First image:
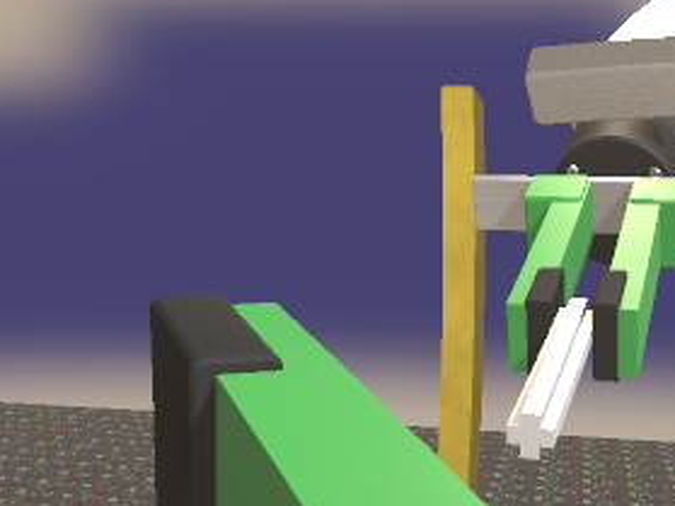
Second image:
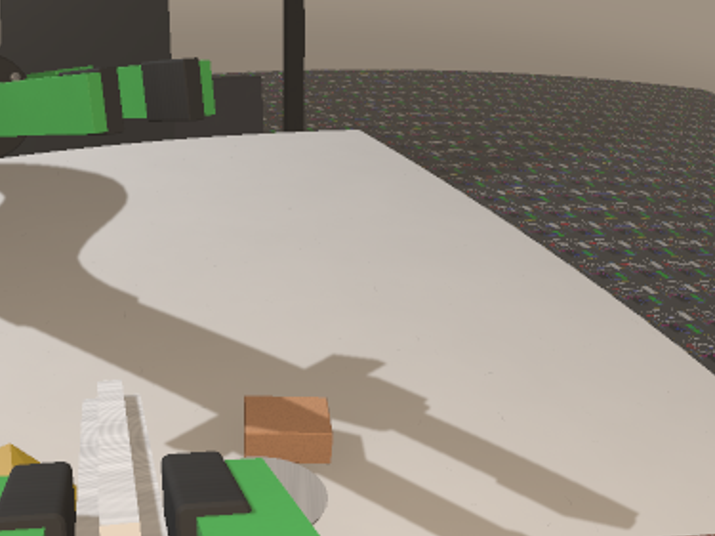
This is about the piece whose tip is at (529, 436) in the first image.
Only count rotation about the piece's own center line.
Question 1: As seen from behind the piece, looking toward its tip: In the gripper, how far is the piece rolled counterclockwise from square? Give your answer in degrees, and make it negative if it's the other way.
1.7

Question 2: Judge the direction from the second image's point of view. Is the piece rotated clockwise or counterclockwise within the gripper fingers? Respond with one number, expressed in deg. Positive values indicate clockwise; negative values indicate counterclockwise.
-1.7
